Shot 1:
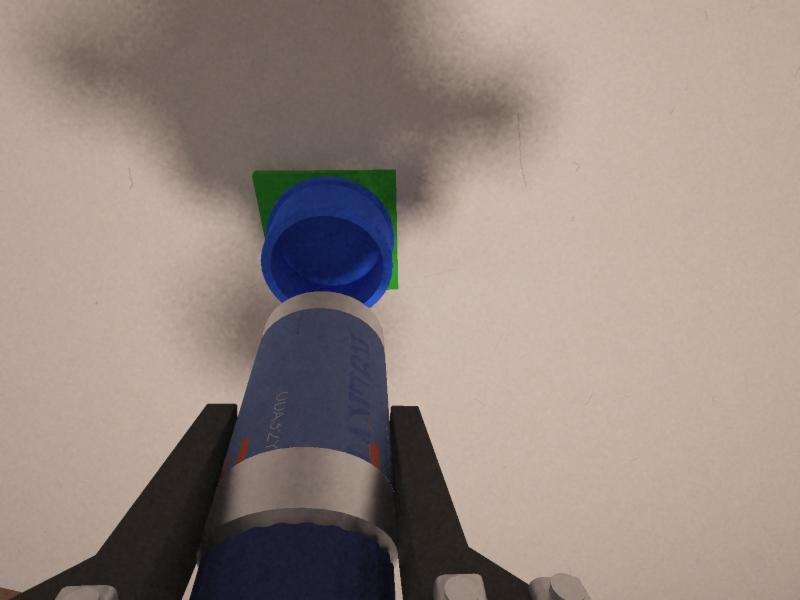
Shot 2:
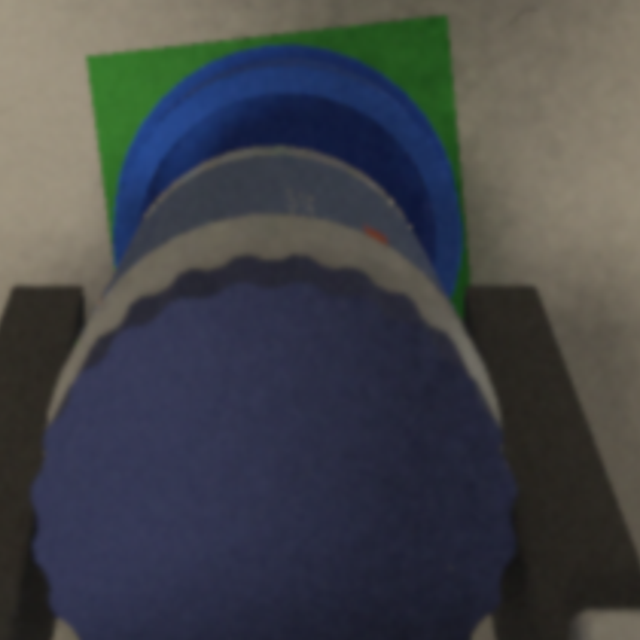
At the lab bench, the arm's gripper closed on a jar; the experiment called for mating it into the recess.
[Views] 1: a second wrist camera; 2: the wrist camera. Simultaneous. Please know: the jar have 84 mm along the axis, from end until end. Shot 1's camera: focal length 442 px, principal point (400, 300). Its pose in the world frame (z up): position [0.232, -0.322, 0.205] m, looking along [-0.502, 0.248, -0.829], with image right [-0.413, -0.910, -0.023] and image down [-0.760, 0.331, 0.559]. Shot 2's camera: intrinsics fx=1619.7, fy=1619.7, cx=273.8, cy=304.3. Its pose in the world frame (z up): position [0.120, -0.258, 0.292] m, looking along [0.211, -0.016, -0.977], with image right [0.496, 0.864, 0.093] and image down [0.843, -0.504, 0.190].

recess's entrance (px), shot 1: (327, 268)
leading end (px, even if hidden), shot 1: (325, 337)
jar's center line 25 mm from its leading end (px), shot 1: (318, 393)
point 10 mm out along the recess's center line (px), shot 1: (326, 280)
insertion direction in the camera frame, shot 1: [-0.07, -0.56, 0.83]
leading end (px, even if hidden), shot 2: (274, 296)
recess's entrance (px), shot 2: (287, 242)
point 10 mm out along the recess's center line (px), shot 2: (287, 253)
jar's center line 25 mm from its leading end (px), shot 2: (274, 341)
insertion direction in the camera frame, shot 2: [0.00, -0.20, 0.98]
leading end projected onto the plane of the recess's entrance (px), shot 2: (274, 239)
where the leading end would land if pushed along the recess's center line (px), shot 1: (332, 269)
